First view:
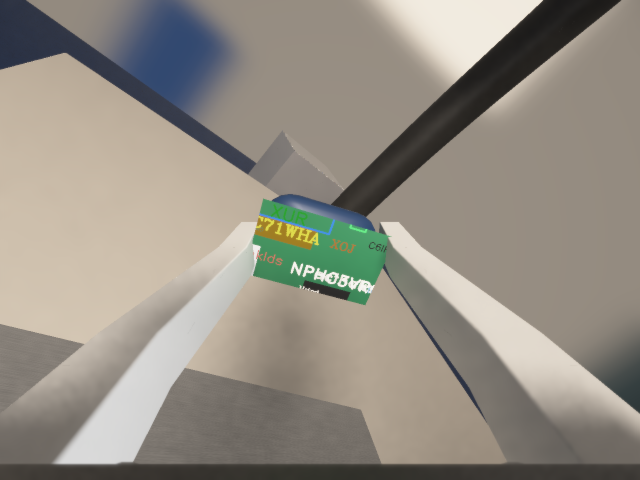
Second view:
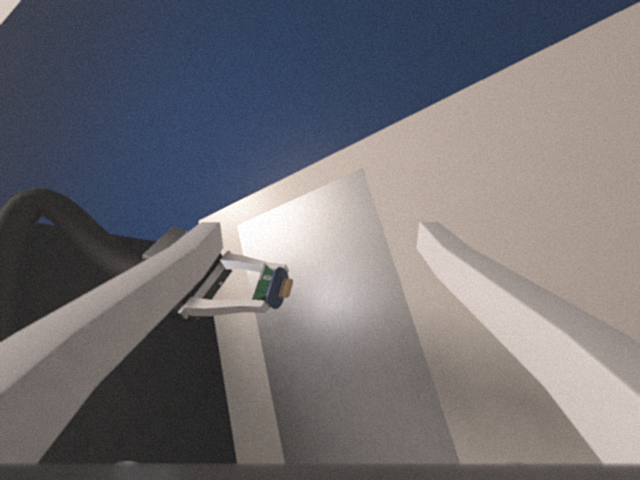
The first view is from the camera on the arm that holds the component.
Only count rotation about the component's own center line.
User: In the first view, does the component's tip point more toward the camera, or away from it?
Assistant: Away
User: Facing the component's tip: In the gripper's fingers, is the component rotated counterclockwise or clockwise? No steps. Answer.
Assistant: Counterclockwise
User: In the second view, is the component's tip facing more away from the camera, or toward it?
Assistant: Toward
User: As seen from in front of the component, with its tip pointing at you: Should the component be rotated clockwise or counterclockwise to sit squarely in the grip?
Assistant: Clockwise
